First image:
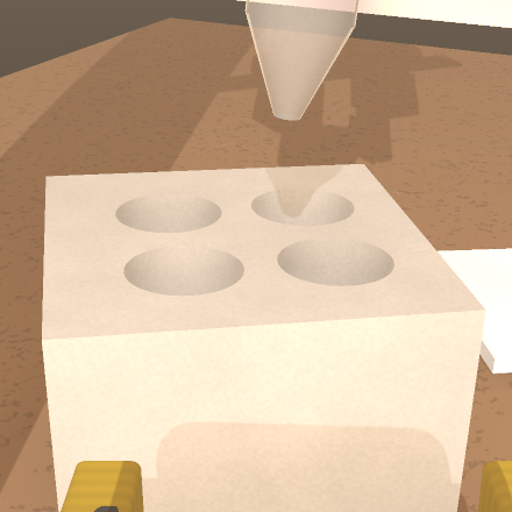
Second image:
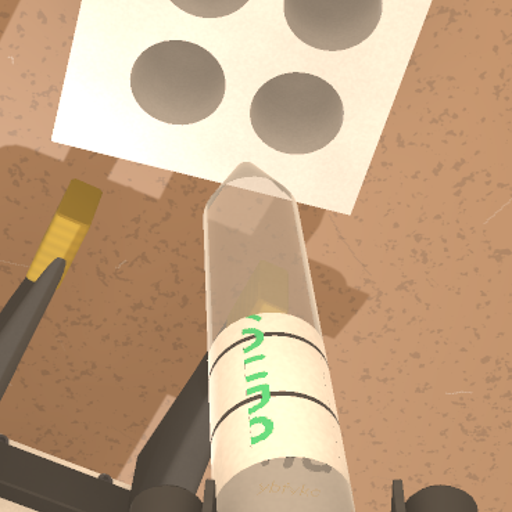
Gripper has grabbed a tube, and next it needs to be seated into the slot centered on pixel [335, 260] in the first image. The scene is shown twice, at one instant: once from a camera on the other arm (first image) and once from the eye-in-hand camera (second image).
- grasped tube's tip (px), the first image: (287, 116)
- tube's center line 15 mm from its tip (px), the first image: (299, 25)
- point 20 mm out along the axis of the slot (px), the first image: (342, 156)
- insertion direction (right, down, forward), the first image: [-0.02, 0.88, 0.48]
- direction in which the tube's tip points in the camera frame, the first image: [-0.13, 0.89, 0.43]
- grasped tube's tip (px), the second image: (246, 171)
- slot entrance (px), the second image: (296, 114)
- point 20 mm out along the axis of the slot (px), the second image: (296, 160)
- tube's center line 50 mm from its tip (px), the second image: (265, 342)
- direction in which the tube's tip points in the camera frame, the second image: [-0.11, -0.42, 0.90]
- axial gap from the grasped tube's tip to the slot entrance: 27.6 mm
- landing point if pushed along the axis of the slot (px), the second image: (252, 106)
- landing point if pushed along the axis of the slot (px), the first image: (282, 265)
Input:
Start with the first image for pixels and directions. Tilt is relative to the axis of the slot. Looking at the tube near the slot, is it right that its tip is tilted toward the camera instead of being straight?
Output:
Yes
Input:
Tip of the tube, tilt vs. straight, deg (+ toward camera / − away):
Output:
3.2°
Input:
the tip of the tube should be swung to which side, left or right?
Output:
right
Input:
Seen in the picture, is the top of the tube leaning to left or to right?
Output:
right
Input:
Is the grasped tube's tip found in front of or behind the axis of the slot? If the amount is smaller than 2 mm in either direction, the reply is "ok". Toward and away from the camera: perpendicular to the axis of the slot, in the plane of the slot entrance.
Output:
in front
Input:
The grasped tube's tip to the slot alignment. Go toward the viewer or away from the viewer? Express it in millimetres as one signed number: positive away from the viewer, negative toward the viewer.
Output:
3.4
